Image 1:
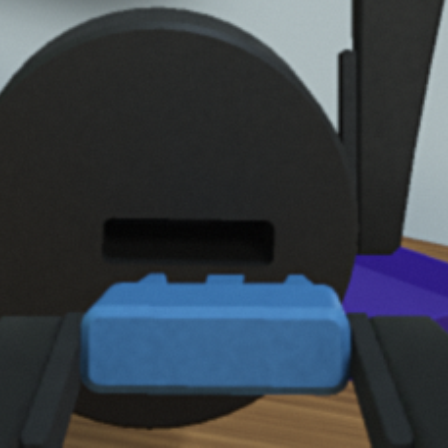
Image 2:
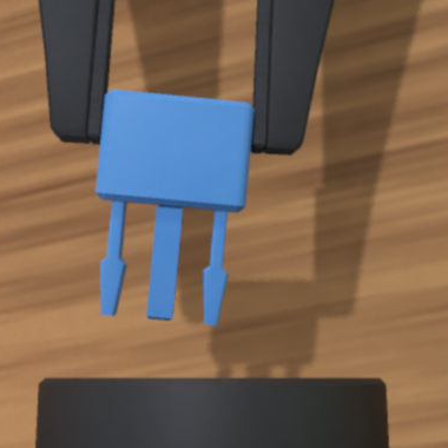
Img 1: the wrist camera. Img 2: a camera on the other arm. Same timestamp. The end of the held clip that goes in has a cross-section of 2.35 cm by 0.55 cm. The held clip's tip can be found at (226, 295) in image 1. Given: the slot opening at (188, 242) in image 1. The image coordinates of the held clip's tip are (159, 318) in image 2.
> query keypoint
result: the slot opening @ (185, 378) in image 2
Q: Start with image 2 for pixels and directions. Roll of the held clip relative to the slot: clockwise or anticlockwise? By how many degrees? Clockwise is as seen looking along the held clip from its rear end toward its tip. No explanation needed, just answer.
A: 2° anticlockwise

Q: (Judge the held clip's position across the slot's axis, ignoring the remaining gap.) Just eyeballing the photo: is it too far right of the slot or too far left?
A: It's too far left.

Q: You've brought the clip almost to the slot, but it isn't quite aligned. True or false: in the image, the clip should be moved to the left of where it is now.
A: False

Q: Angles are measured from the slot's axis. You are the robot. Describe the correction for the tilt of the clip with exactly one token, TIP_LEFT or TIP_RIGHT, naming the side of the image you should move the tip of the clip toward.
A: TIP_RIGHT

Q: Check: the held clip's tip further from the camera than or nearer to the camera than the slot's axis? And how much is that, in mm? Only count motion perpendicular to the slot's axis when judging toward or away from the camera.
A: 4.2 mm further

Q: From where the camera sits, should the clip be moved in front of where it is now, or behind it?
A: in front

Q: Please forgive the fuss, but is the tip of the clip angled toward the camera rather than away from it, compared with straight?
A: No

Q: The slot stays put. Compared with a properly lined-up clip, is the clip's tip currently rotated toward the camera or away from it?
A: The tip is rotated 11° away from the camera.

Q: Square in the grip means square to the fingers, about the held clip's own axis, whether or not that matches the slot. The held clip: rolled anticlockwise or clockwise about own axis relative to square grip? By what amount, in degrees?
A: 0°
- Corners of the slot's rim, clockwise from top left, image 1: (102, 217), (275, 220), (273, 266), (101, 263)
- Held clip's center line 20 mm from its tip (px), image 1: (221, 319)
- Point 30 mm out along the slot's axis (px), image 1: (195, 316)
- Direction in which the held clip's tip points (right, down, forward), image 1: [0.05, 0.17, 0.98]
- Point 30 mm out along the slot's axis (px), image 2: (186, 211)
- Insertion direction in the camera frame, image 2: [0.00, 0.98, -0.21]
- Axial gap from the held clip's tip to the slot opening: 10.8 mm
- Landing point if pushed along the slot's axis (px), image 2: (158, 378)
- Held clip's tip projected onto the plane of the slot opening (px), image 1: (221, 270)
